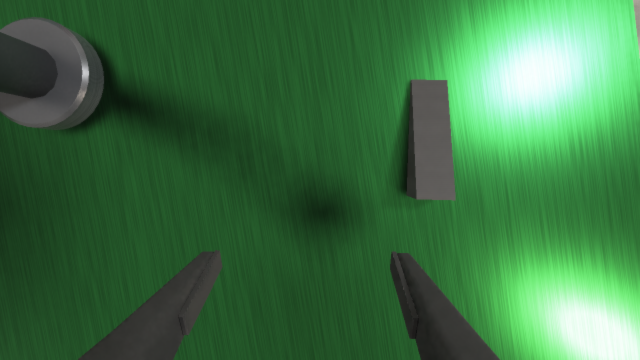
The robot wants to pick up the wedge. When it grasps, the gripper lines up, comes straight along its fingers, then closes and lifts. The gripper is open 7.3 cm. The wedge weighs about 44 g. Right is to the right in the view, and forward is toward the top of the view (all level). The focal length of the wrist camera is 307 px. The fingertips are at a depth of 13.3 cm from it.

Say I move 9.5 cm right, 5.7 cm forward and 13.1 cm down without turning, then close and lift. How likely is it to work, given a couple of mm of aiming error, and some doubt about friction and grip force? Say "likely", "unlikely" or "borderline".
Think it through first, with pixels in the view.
Open fingertips: (386, 145) and (473, 145)
Their height above the table: 0.6 cm
Way in: clear.
The fingers overlap it by 1.8 cm from their tips.
Width at the pads: 2.9 cm
Once gripped, the pads press on it head-on.
Weight: about 44 g
Center of mass: (429, 154)
The pads can hold that.
Answer: likely

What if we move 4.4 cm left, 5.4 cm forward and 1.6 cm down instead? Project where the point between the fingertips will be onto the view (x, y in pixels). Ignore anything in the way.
(216, 136)

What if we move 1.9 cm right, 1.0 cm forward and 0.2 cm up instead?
(349, 237)

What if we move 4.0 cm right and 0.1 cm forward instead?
(398, 258)

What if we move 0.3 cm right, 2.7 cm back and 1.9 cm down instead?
(314, 300)
